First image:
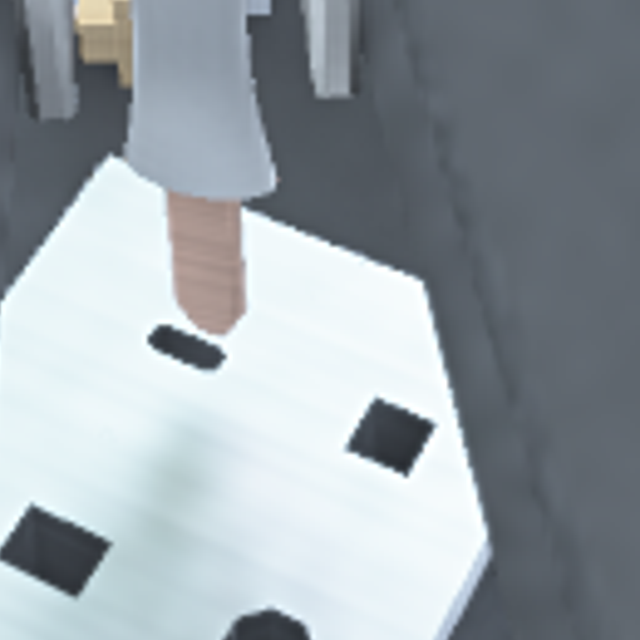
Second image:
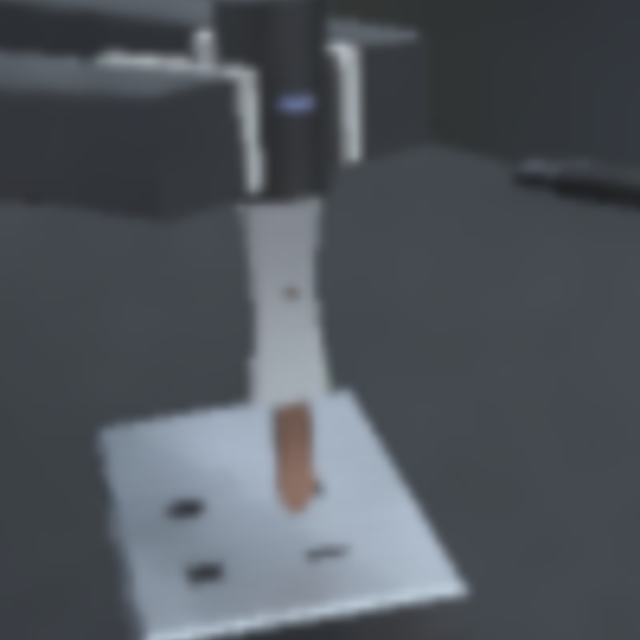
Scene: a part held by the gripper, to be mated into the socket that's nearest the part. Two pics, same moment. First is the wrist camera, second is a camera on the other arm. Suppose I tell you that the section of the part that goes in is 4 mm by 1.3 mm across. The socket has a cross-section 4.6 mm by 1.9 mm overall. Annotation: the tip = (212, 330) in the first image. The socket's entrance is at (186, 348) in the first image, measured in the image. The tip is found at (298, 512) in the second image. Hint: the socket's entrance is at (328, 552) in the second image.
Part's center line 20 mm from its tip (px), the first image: (192, 69)
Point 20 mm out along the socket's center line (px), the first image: (164, 97)
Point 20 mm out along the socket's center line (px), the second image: (318, 368)
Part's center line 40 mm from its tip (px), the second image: (275, 115)
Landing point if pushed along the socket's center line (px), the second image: (300, 550)
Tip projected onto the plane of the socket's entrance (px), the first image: (216, 382)
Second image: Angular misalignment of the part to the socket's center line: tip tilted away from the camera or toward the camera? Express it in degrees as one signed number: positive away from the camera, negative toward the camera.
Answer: 0.0
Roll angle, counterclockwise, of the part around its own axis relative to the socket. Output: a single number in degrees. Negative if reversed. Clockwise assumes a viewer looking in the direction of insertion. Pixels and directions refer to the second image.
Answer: +12.3
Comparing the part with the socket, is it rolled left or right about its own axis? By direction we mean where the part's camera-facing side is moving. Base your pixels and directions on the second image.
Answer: Right
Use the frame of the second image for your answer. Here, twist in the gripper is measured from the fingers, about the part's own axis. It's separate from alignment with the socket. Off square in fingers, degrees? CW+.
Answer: +20.0°
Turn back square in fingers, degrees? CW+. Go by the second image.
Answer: -20.0°
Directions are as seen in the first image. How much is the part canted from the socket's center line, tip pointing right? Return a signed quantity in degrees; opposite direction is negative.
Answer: 0.0
